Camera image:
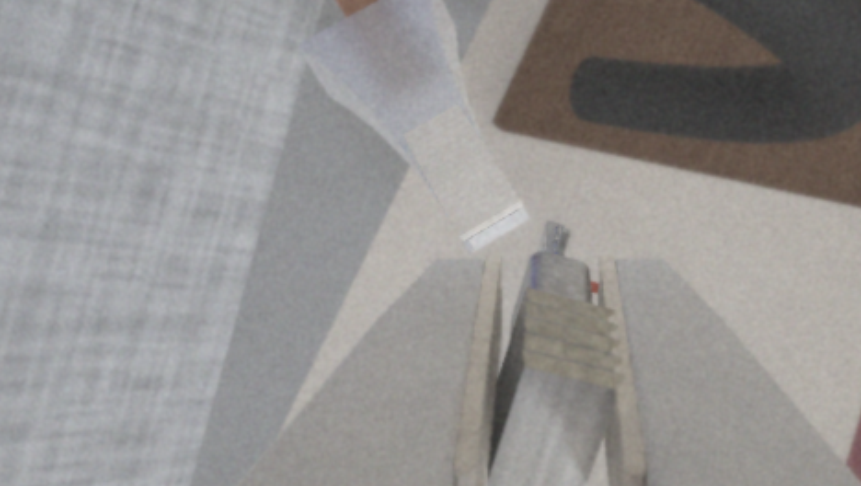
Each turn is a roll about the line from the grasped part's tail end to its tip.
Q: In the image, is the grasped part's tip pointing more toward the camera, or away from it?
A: away
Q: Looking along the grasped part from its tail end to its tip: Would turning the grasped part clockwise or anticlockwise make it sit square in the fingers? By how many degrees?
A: 16° anticlockwise
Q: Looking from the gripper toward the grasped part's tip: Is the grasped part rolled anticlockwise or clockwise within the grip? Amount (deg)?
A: 16° clockwise
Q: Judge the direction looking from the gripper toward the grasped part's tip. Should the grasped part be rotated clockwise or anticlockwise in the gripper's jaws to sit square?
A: anticlockwise
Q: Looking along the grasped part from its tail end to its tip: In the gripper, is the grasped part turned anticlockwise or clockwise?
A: clockwise
